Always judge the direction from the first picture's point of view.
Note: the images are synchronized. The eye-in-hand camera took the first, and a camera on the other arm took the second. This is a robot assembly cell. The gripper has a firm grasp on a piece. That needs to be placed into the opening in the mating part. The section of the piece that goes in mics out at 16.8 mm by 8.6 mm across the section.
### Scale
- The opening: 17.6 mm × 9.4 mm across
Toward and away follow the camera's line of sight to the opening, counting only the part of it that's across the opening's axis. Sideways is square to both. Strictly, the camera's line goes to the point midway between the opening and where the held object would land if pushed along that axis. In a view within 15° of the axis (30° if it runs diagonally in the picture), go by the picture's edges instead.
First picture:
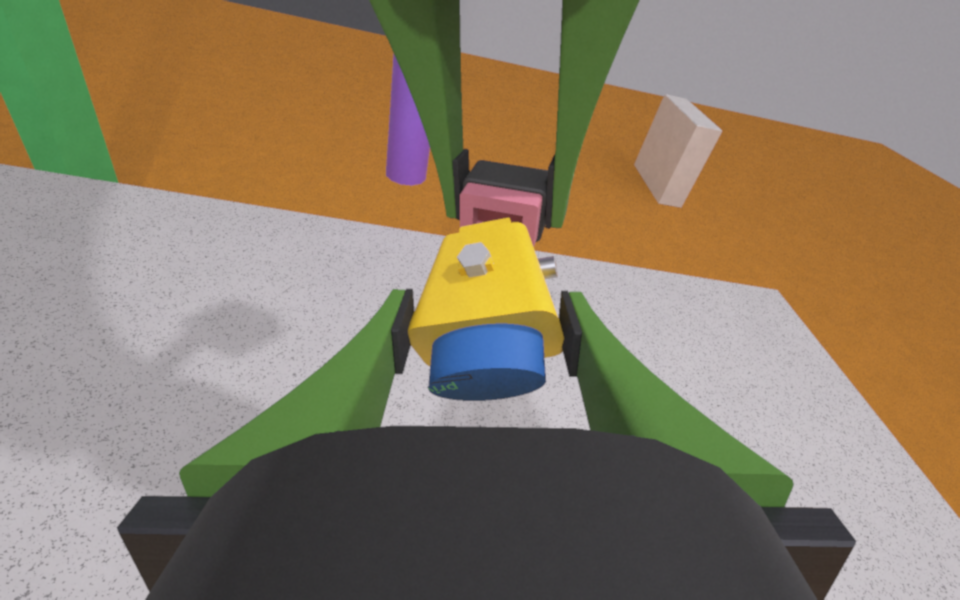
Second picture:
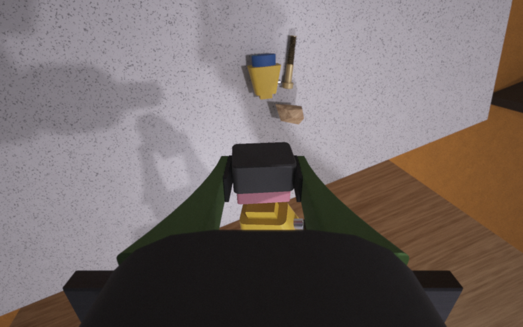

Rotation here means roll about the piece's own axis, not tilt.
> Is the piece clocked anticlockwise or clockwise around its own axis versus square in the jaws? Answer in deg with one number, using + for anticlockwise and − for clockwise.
+15.7
